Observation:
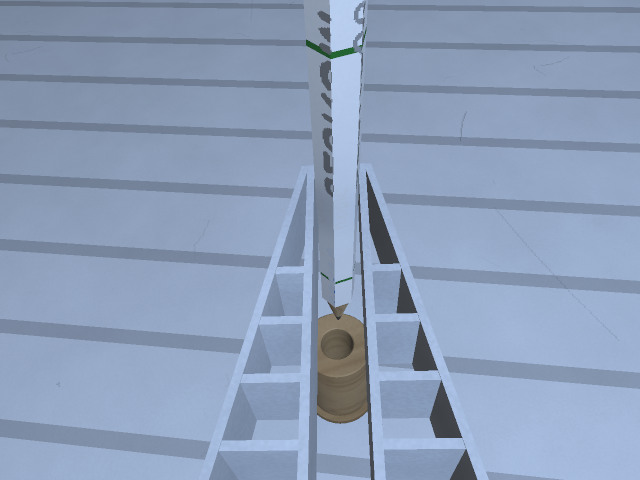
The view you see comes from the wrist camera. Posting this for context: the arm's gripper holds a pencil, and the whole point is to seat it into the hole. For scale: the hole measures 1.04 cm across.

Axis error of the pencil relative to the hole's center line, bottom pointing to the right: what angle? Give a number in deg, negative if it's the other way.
-1.4

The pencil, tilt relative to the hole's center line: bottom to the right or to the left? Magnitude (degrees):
Left, 1.4 deg

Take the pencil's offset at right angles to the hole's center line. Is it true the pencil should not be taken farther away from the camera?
Yes

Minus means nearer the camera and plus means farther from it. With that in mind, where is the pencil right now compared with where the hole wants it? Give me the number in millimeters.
+7 mm

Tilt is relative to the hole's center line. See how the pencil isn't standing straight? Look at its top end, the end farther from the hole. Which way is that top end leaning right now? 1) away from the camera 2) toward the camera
2

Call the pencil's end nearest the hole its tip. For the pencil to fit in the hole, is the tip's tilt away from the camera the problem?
Yes
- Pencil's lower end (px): (338, 318)
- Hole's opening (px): (337, 343)
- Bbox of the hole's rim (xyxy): [320, 328, 353, 358]
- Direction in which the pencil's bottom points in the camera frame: [0.03, 0.53, 0.84]
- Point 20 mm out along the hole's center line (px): (334, 313)
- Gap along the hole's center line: 4 mm
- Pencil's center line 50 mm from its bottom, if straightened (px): (332, 222)
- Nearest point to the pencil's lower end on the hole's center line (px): (336, 338)
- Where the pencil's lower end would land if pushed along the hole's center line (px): (338, 324)
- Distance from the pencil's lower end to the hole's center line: 7 mm
